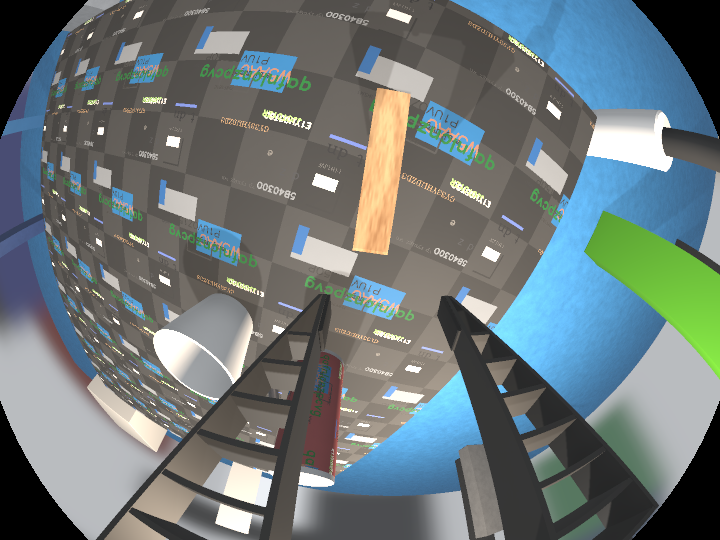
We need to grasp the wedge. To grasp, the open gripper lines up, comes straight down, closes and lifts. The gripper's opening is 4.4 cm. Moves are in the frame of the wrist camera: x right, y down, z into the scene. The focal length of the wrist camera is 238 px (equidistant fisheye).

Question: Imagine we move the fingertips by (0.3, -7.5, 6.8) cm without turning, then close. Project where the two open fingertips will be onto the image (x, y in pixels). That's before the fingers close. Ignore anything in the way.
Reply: (347, 183) and (408, 185)

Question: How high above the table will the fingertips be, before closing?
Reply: 0.8 cm

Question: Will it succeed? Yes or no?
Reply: Yes

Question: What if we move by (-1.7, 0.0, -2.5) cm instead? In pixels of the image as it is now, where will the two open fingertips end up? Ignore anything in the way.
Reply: (266, 314) and (411, 319)

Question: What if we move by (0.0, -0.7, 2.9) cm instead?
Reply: (337, 283) and (421, 285)

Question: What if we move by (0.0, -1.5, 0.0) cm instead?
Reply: (330, 266) and (439, 269)
